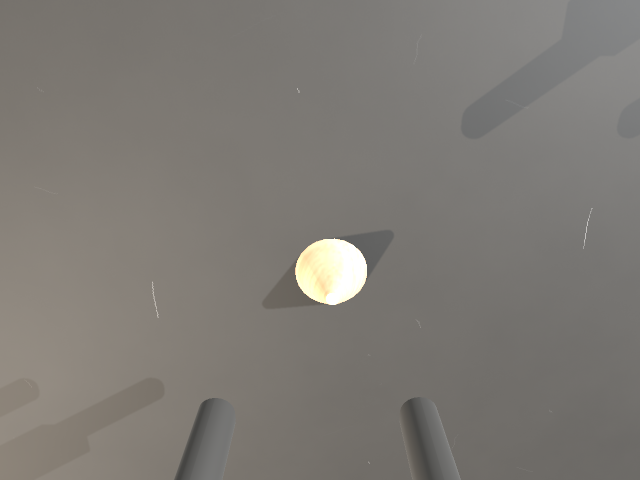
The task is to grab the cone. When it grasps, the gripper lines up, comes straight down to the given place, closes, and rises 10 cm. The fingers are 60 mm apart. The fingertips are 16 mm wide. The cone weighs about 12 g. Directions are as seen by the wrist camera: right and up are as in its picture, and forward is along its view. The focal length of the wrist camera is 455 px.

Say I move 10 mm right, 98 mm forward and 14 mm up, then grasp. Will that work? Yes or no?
No

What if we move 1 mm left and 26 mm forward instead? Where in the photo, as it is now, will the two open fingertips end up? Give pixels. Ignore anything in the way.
(245, 391) and (387, 390)

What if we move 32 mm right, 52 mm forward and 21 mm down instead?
(322, 415) and (446, 415)
